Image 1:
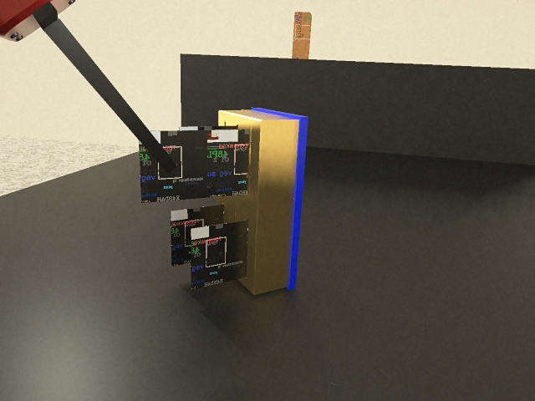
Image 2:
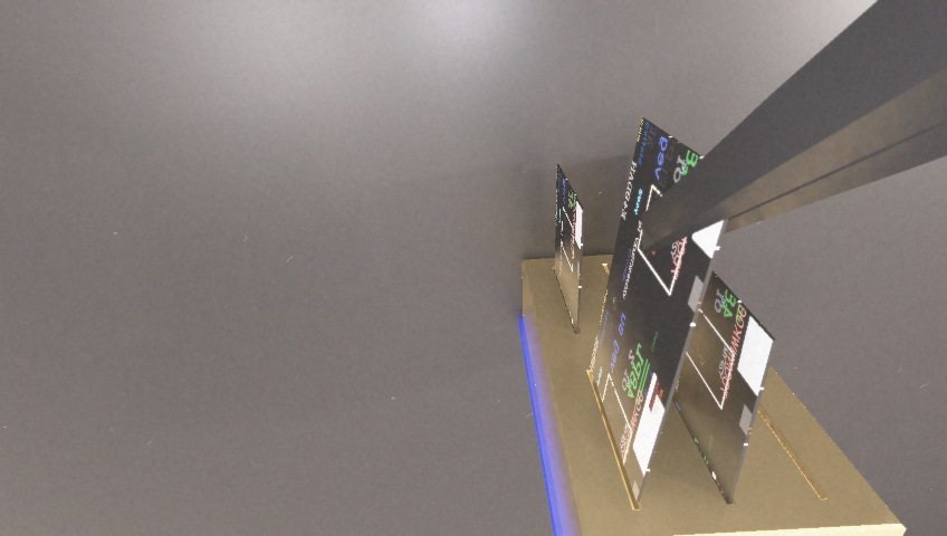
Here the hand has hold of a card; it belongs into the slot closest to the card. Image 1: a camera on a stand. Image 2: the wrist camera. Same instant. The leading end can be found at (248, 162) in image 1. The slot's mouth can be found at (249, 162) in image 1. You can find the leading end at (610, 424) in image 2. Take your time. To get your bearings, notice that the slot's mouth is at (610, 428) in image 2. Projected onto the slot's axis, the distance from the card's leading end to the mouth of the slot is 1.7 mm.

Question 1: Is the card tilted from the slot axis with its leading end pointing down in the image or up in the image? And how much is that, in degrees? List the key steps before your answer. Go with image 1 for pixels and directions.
Leading end at (248, 162)
50 mm back along its center line: (187, 165)
If it were straight, that would be at (190, 166)
The difference has a component of 1.4 px up in the image
At about 1.31 px/mm, that's 1.4 / 1.31 = 1.1 mm
Its tail end leans asin(1.1 / 50) = 1° that way, so its leading end points down in the image
Answer: 1 degree down
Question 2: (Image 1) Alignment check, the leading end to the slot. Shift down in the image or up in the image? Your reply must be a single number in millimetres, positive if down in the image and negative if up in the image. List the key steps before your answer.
Leading end at (248, 162), slot at (249, 162)
Gap along the axis ≈ 1.7 mm
Pushed straight in, it lands at (249, 162)
Its miss has a component of 0.0 px down in the image
Scale that way ≈ 1.22 px/mm
Offset = 0.0 / 1.22 = 0.0 mm
Answer: 0.0
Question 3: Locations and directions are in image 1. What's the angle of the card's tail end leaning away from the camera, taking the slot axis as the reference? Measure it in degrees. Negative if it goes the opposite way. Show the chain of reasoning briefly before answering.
Leading end at (248, 162)
50 mm back along its center line: (187, 165)
If it were straight, that would be at (190, 166)
The difference has a component of 2.6 px away from the camera
At about 0.47 px/mm, that's 2.6 / 0.47 = 5.5 mm
Its tail end leans asin(5.5 / 50) = 6° that way, so its leading end points towards the camera
Answer: 6
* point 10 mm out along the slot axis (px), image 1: (239, 163)
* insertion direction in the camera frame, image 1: [0.85, -0.11, 0.51]
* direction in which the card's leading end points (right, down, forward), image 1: [0.91, -0.08, 0.41]
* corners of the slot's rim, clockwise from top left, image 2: (589, 372), (593, 372), (638, 503), (633, 504)
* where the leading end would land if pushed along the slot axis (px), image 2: (610, 428)
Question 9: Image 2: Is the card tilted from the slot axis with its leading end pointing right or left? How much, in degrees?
6 degrees left
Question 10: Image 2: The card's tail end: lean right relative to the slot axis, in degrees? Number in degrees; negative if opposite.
6
